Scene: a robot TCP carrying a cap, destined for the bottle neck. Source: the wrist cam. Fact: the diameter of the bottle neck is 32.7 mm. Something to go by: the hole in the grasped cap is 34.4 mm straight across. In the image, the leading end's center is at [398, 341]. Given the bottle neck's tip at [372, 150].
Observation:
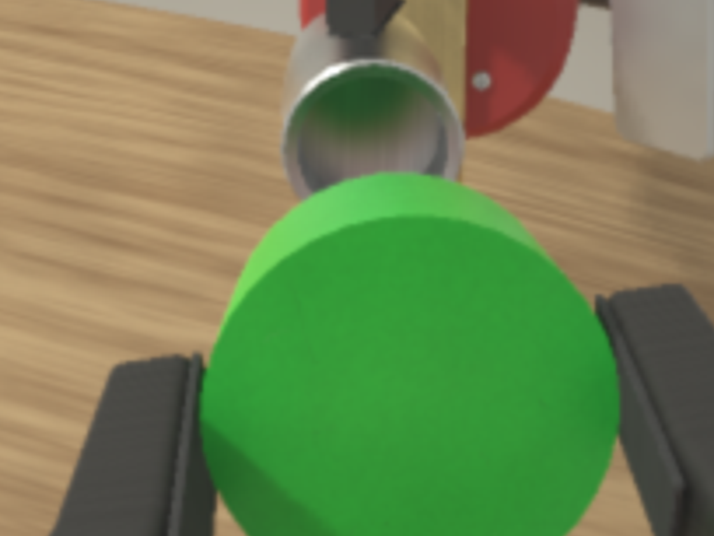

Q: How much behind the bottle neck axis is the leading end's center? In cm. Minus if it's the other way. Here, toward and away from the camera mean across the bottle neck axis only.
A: 0.50
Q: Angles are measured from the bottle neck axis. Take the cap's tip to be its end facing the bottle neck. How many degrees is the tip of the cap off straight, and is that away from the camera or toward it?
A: 7.1°, away from the camera
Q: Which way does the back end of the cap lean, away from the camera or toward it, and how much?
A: Toward the camera, 7.1 degrees.
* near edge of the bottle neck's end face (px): [359, 64]
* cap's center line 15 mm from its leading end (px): [406, 386]
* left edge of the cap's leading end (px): [232, 367]
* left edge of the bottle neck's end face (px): [285, 164]
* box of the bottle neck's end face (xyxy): [284, 64, 460, 233]
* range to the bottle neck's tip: 18.0 cm
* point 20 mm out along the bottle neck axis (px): [378, 181]
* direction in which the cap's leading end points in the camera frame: [0.00, -0.34, 0.94]
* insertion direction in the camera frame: [-0.02, -0.46, 0.89]
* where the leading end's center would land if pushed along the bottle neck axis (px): [373, 177]
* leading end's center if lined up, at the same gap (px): [397, 300]
